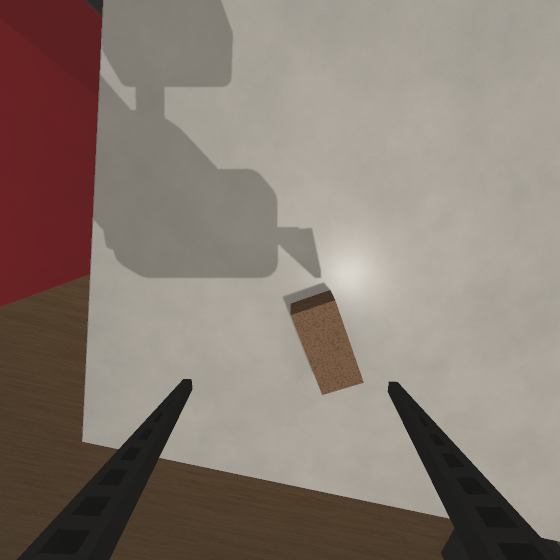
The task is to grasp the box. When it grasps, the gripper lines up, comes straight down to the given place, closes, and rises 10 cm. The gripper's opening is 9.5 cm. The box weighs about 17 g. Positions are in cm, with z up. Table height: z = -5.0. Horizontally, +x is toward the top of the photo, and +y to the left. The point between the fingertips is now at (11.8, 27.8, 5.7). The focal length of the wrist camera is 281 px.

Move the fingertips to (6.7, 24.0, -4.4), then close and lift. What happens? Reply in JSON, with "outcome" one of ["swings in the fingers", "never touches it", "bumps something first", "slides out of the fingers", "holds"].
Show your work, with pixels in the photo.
Open fingertips: (276, 362) and (385, 363)
Their height above the table: 0.6 cm
Way in: clear.
The fingers overlap it by 2.0 cm from their tips.
Width at the pads: 3.9 cm
Once gripped, the pads press on it about 15° from head-on.
Weight: about 17 g
Center of mass: (326, 342), 2.6 cm horizontally from the middle of where it's gripped
The pads can hold that.
Answer: {"outcome": "holds"}
